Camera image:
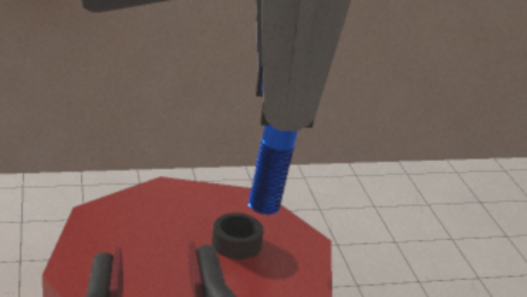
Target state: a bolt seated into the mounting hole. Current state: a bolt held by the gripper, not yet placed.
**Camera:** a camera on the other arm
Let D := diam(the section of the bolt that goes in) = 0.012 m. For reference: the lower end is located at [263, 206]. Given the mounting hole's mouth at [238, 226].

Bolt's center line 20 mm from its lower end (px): [274, 159]
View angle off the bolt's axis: 56 deg
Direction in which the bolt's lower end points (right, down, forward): [-0.15, 0.85, 0.51]
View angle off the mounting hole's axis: 54 deg
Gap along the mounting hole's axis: 9 mm
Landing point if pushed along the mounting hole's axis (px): [261, 225]
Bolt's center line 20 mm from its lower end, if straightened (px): [270, 158]

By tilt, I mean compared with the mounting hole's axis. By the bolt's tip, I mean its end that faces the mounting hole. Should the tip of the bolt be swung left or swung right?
It should be swung right.

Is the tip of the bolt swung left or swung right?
It's swung left.

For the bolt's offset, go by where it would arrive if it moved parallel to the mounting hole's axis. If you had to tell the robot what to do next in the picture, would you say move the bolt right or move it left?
I'd say move it left.

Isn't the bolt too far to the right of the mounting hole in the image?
Yes

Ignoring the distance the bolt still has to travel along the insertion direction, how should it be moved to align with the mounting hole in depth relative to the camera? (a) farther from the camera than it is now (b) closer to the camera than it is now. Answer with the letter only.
b
